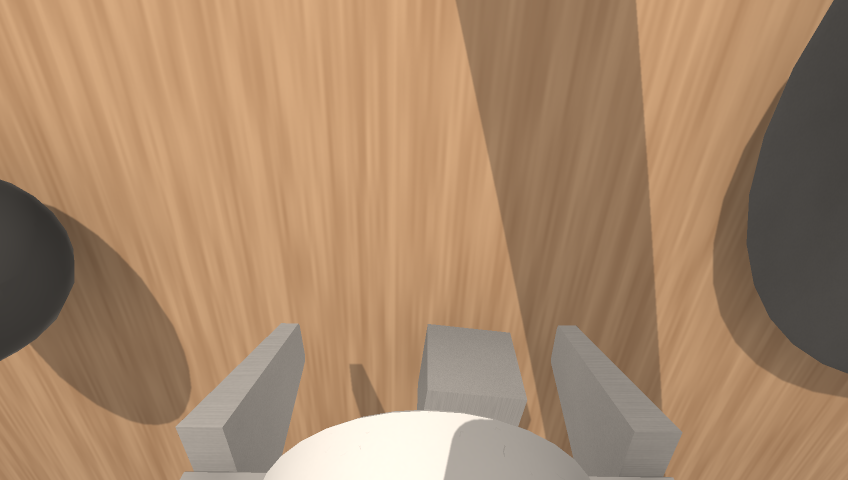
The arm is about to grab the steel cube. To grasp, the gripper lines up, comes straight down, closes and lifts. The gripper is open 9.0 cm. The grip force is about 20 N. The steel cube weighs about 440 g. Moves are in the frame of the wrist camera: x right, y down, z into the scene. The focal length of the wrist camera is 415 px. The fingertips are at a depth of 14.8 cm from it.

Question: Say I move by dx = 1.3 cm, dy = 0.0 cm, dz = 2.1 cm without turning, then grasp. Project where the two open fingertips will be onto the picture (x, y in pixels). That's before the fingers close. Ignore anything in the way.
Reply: (350, 328) and (570, 330)

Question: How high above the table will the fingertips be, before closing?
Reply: 1.7 cm

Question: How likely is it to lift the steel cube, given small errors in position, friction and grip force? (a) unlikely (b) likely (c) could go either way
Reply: c
